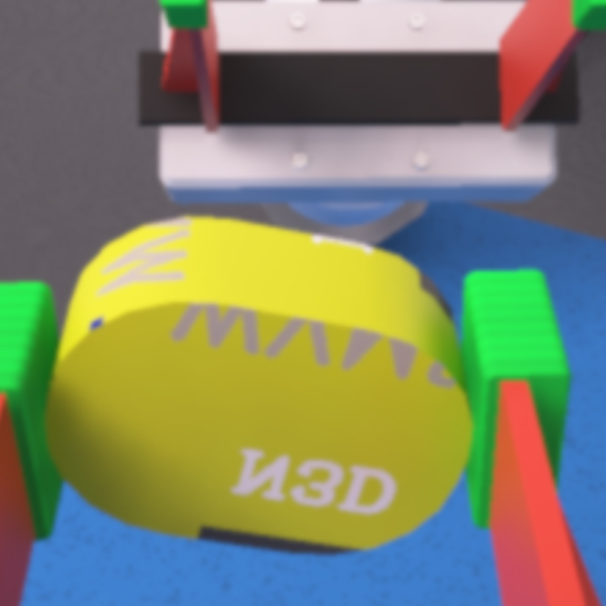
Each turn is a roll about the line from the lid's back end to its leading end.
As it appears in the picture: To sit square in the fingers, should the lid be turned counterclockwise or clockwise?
Counterclockwise
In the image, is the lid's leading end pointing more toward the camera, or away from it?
Away
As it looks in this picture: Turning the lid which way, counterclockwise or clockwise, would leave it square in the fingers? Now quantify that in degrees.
Counterclockwise, 14°
